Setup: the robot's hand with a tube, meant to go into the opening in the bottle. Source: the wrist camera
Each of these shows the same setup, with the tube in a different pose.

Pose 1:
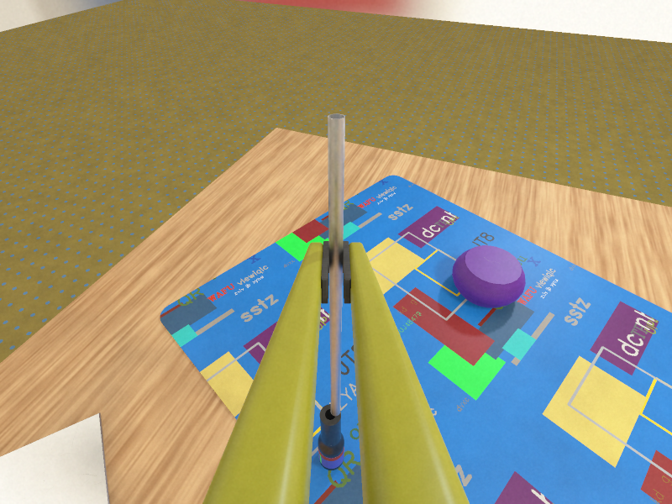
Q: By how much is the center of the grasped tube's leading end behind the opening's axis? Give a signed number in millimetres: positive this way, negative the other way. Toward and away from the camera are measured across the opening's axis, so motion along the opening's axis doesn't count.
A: 1.3
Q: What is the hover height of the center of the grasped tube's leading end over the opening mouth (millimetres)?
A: 0.5

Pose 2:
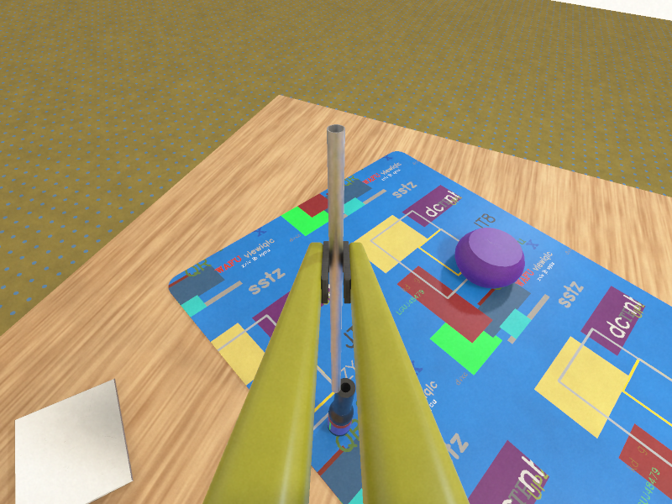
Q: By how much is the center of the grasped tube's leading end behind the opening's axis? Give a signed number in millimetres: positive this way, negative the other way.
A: -1.8
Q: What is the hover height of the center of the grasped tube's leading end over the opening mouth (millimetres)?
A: 0.4

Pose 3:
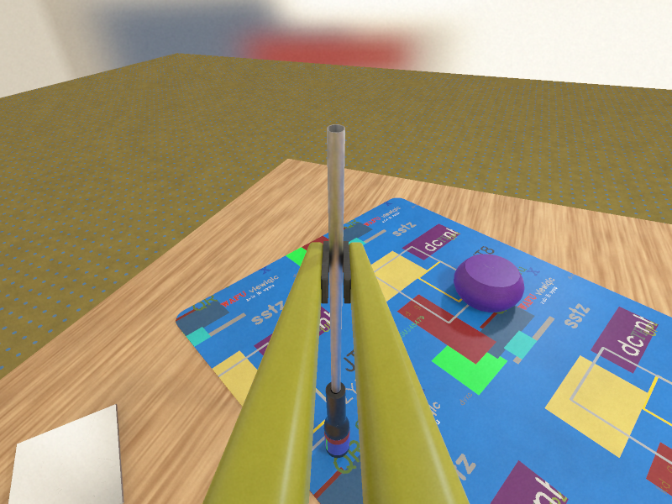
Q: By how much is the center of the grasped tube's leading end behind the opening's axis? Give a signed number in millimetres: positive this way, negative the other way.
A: 0.0
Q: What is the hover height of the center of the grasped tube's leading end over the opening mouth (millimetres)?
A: 0.8

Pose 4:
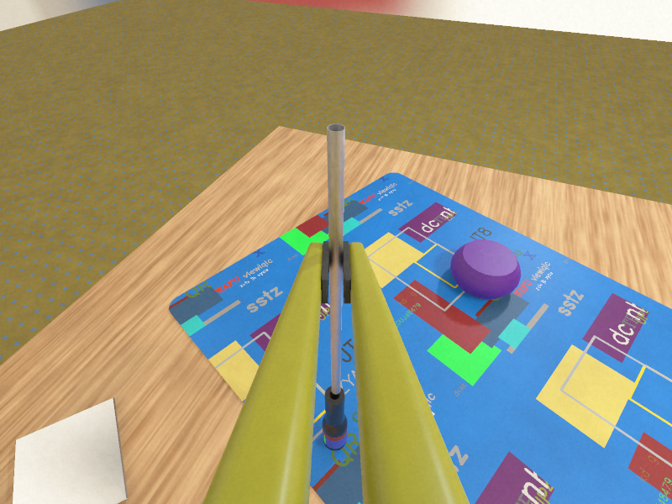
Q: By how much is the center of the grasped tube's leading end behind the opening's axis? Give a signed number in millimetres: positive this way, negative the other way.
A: 1.0
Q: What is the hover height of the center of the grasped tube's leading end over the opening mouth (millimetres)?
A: 3.9

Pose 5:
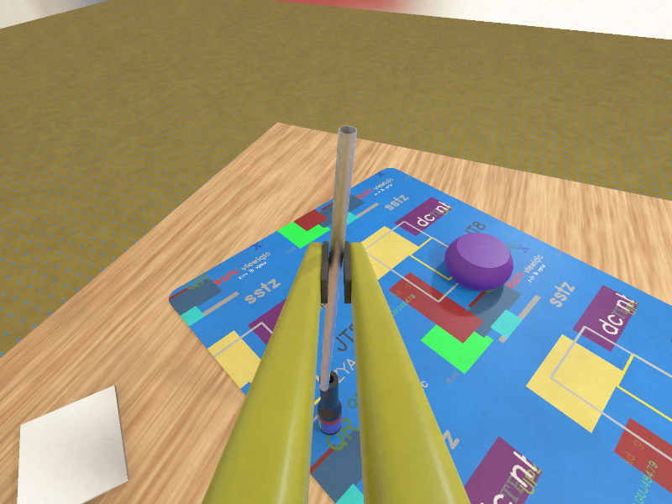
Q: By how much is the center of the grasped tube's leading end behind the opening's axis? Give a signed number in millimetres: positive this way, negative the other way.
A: -7.1
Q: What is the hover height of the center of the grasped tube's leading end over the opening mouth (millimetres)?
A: 4.8

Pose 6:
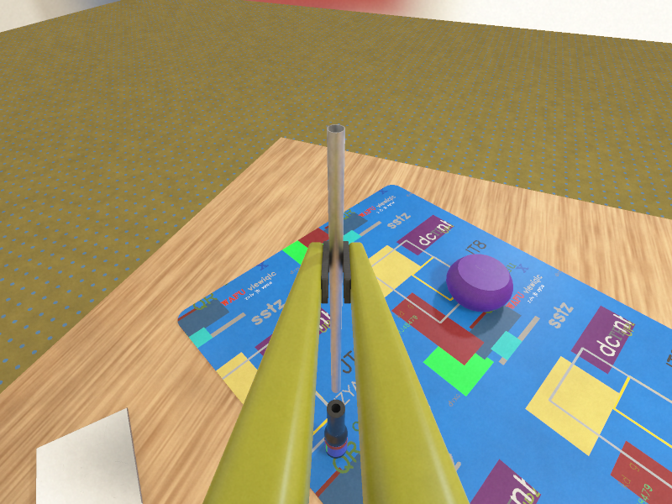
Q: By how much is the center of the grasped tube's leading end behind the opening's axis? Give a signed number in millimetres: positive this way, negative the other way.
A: 0.0
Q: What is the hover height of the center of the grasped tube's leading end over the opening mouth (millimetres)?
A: 26.7

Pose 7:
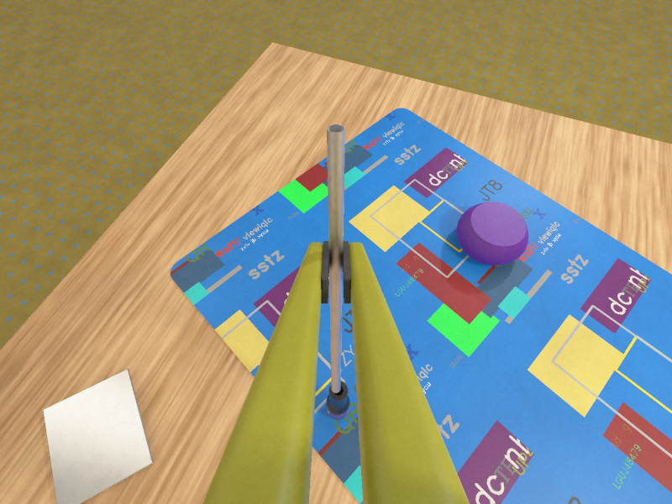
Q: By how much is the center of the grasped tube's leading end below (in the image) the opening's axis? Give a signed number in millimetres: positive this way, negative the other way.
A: 1.6
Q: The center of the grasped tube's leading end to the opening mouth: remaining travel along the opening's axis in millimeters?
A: Can't tell exactly from nearly end-on: roughly 4 to 30 mm. A side view would settle it.

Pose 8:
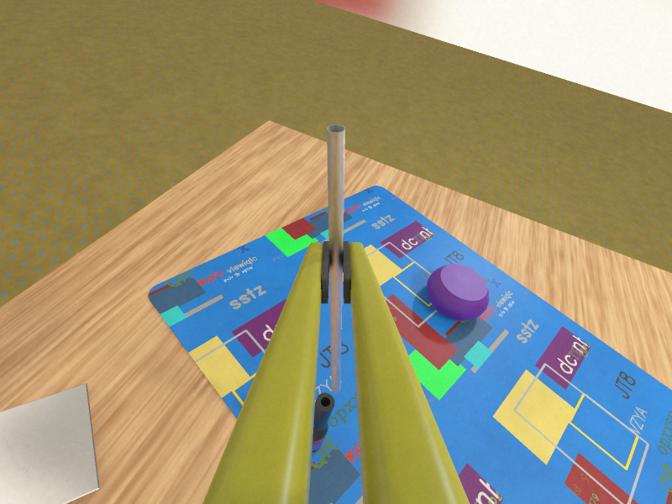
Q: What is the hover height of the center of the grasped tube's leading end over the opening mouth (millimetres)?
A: 19.7
